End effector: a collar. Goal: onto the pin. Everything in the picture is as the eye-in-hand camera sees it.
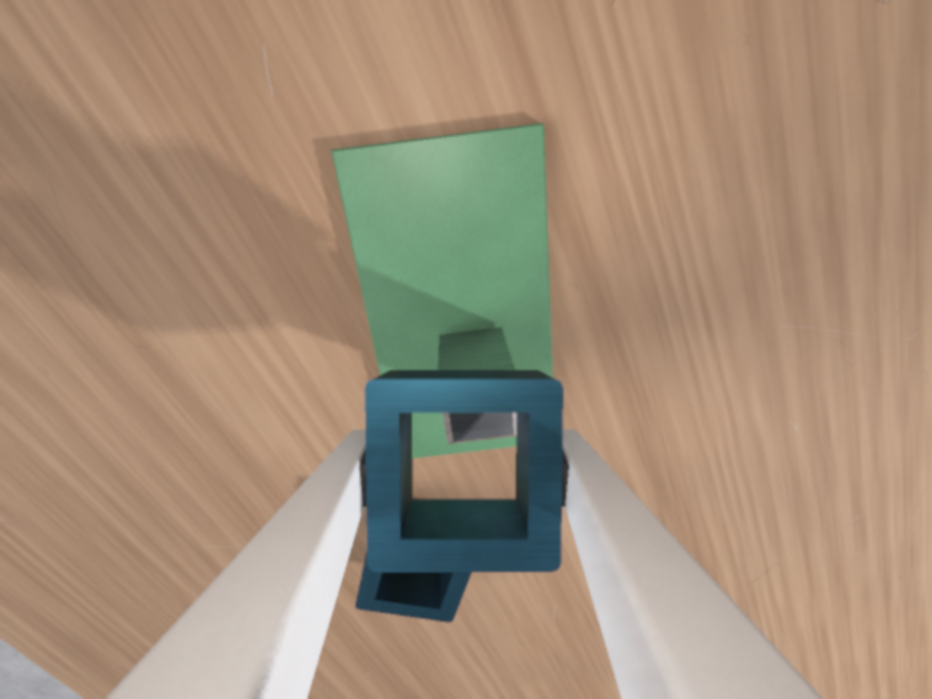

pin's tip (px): [480, 412]
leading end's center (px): [464, 448]
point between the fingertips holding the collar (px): [464, 445]
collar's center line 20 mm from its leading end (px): [464, 474]
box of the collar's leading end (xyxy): [384, 369, 543, 525]
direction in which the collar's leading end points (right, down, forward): [0.00, -0.06, 1.00]
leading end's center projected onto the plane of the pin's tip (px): [462, 428]
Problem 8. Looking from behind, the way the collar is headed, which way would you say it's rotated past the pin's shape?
Clockwise.
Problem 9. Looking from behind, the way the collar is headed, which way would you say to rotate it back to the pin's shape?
Counterclockwise.
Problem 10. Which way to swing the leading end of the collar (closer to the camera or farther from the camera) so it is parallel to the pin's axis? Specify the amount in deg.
closer, 21.1°
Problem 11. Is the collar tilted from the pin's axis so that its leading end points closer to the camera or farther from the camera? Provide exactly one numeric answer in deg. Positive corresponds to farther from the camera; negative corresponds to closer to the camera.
21.1
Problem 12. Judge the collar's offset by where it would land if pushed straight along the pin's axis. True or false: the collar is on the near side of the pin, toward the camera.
False
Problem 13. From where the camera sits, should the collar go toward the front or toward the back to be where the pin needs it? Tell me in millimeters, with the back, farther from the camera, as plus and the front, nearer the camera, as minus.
-4.5 mm
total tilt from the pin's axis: 21.1°
